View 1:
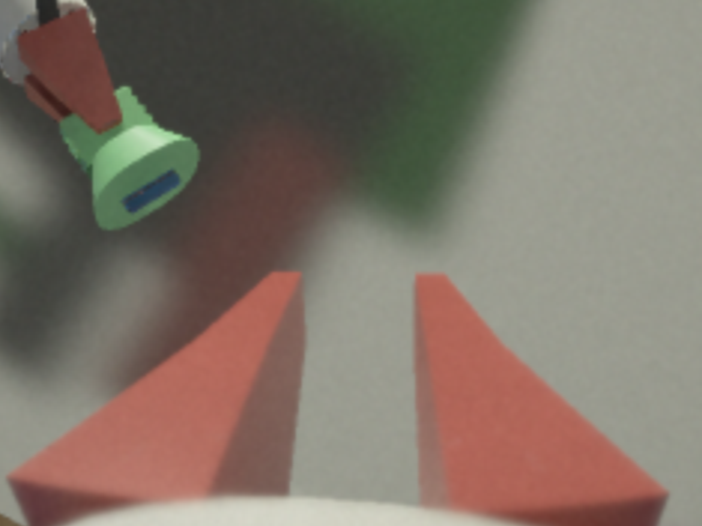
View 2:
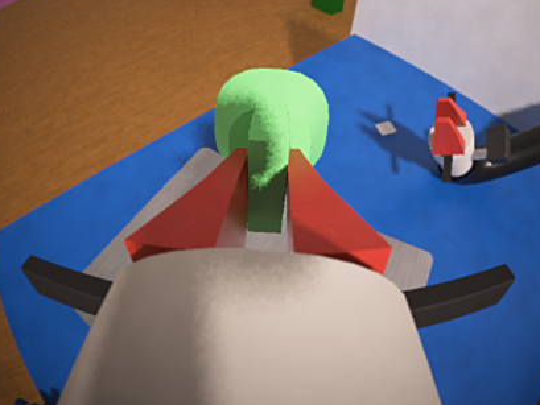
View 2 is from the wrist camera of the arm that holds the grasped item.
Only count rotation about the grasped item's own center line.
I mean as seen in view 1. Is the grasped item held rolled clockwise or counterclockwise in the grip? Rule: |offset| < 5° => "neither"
neither
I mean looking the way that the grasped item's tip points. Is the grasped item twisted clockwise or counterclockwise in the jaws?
clockwise
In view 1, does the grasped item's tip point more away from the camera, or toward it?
toward
